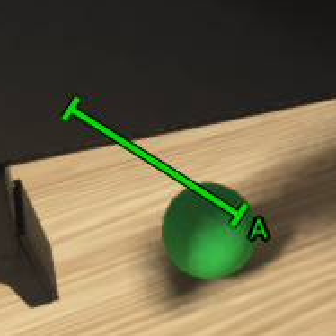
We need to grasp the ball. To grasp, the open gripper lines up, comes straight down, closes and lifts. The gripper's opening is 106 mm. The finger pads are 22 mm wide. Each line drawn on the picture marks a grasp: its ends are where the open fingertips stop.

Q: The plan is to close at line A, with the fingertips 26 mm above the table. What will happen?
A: A finger hits the ball on the way in.
